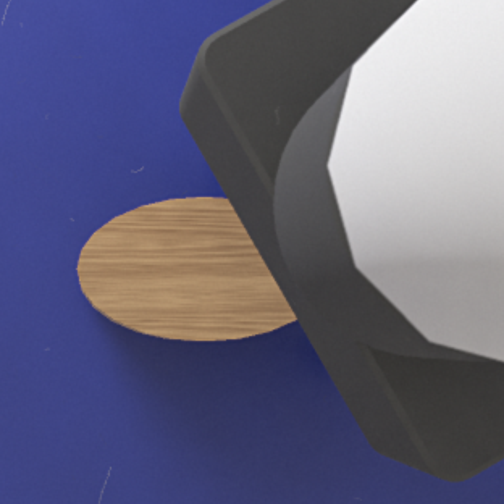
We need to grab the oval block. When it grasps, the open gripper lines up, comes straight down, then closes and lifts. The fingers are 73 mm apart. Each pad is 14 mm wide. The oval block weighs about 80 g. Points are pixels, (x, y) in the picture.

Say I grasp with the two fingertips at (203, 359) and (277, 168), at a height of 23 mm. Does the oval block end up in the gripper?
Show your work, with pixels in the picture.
Way in: clear.
The fingers overlap it by 17 mm from their tips.
Width at the pads: 51 mm
Once gripped, the pads press on it about 10° from head-on.
Weight: about 80 g
Center of mass: (199, 271), 12 mm horizontally from the middle of where it's gripped
The pads can hold that.
Answer: Yes
